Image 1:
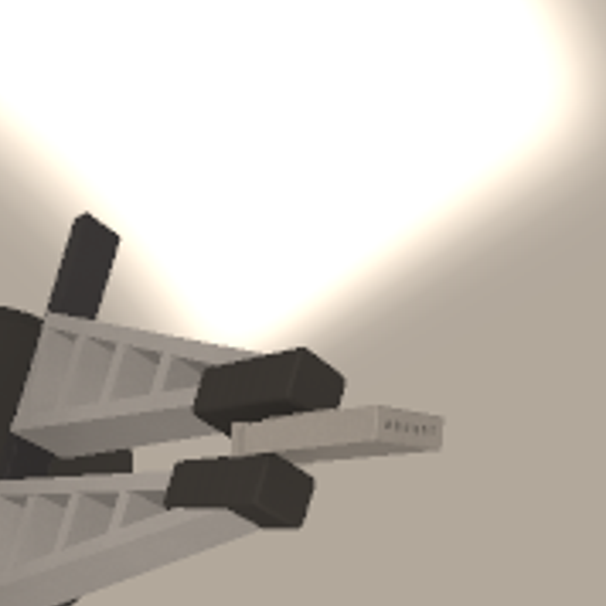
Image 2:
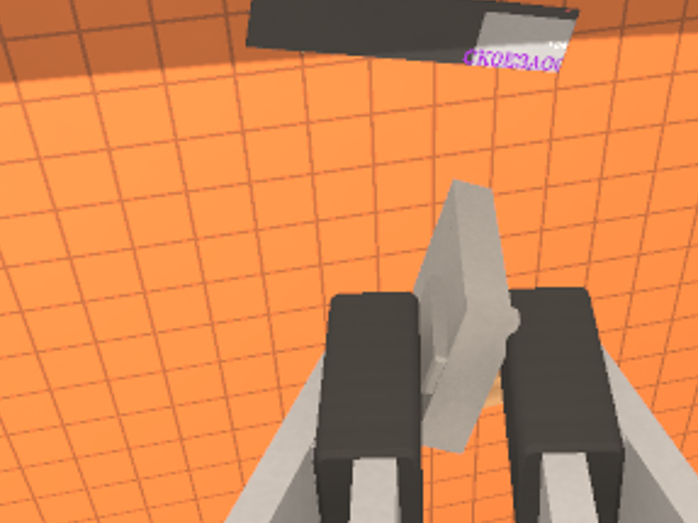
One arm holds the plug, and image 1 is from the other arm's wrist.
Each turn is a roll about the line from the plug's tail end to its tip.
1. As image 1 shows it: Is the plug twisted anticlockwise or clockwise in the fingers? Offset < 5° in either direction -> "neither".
Anticlockwise
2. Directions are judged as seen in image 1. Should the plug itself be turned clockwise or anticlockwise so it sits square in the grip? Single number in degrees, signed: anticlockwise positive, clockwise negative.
-19
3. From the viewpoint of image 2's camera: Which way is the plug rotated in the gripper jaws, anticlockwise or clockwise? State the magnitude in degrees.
Clockwise, 19°
